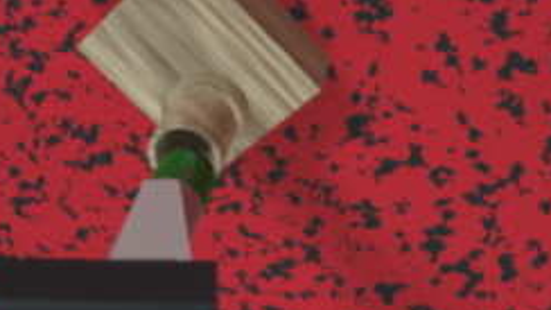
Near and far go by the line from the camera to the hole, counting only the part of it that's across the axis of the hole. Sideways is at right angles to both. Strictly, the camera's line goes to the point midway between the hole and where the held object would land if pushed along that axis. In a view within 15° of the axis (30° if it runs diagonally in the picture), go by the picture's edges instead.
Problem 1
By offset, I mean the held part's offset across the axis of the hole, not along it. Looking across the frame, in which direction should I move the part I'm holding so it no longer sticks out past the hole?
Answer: To the left.

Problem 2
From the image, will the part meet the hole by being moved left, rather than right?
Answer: Yes

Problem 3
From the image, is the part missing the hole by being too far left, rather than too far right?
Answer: No
